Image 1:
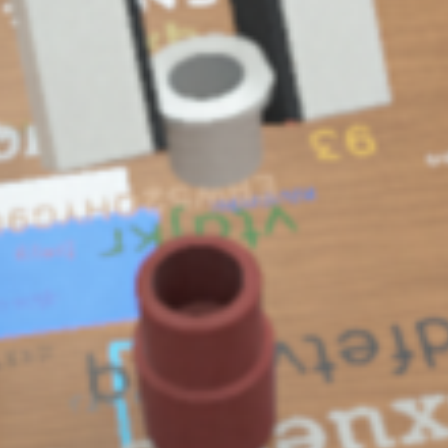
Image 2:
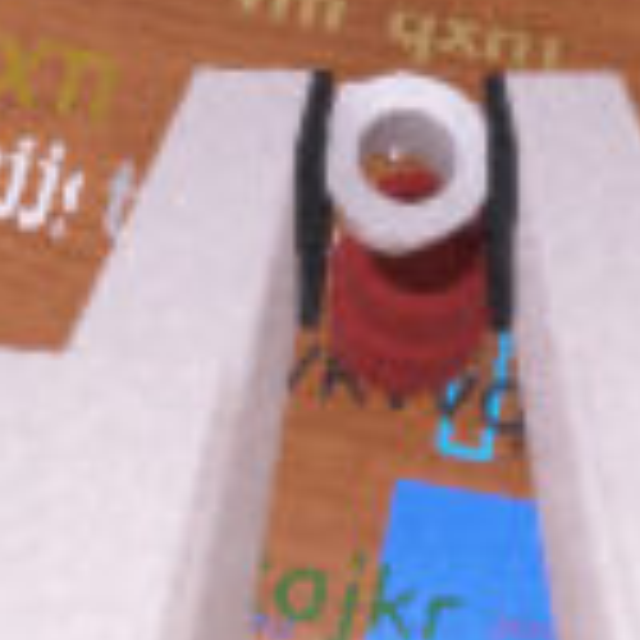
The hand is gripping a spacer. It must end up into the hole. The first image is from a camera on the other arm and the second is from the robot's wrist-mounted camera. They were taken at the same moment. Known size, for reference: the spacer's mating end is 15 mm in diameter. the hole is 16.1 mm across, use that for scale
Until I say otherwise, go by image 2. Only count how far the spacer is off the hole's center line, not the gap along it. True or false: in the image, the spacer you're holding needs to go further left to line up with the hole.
False
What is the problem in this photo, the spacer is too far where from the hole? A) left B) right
A
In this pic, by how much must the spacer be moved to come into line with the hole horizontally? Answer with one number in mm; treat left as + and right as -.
-4.7 mm
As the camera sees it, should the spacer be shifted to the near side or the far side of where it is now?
the far side
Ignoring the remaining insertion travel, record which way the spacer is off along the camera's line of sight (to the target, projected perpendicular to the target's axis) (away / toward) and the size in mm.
Toward, 3.4 mm
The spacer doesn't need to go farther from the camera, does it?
Yes, it does.
